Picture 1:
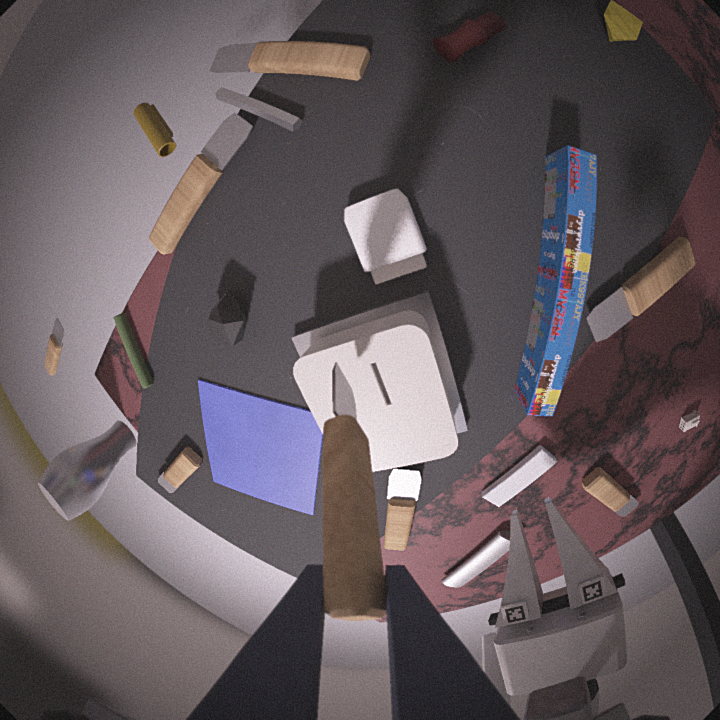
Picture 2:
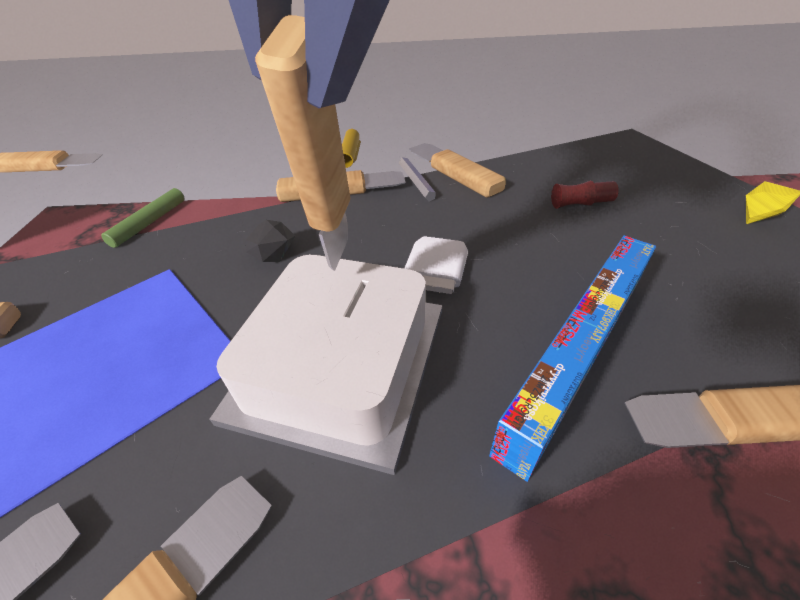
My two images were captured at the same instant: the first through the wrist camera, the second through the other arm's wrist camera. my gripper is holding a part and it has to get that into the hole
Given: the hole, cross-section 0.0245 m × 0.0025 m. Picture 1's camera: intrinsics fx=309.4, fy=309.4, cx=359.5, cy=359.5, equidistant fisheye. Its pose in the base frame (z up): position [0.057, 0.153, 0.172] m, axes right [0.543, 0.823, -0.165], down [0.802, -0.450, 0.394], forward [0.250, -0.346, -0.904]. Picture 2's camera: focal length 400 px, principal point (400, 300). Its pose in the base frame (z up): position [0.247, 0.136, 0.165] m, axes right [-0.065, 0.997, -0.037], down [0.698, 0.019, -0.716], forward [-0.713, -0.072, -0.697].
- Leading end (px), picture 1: (344, 376)
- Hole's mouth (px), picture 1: (381, 384)
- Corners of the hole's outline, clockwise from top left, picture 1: (370, 363), (375, 362), (391, 403), (386, 404)
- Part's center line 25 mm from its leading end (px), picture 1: (345, 415)
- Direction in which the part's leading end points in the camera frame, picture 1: [-0.07, -0.61, 0.79]
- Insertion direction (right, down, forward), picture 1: [0.17, -0.39, 0.90]
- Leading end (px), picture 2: (340, 255)
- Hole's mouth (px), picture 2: (356, 298)
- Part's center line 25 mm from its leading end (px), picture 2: (333, 223)
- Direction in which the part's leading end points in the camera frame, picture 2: [0.00, 0.45, 0.89]
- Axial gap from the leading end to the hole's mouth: 12.3 mm
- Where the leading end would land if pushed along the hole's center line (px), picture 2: (344, 274)
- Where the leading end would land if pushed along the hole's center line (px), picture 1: (349, 365)
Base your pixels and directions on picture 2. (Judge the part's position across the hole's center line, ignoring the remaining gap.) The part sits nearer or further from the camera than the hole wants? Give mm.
Further, 18.6 mm.
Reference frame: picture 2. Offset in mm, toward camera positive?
-18.6 mm
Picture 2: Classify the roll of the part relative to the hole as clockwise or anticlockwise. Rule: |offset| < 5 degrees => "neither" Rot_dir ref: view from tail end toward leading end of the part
neither
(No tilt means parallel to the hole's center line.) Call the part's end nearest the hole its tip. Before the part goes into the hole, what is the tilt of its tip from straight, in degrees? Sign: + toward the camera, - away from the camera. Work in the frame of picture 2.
-19°
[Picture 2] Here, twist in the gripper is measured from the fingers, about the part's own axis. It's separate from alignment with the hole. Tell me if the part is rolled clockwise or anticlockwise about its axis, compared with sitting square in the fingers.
Anticlockwise
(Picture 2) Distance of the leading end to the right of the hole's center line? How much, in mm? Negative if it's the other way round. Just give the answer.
-3.9
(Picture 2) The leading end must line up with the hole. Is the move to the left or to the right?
Right
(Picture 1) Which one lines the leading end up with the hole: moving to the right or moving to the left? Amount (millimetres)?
Right, 18.5 mm
